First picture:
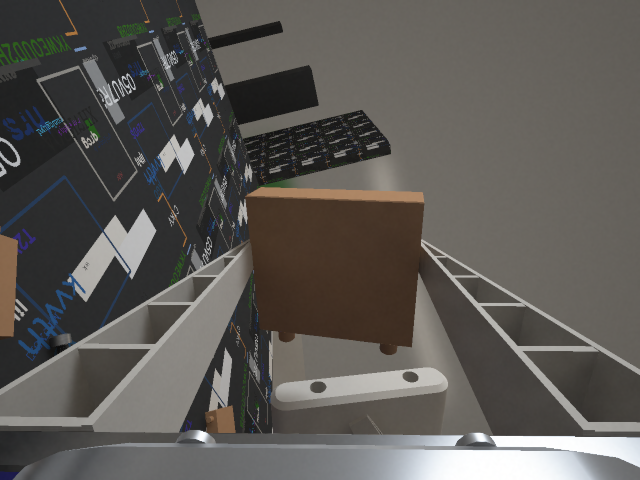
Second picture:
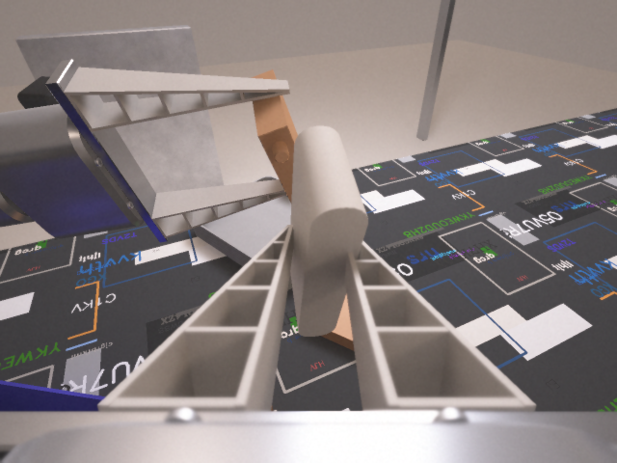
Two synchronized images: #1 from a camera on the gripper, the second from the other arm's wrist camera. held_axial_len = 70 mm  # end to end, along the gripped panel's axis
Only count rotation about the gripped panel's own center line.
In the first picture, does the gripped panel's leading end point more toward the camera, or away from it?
away
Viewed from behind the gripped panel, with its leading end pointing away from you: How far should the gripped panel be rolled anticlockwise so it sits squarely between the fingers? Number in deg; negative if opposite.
11
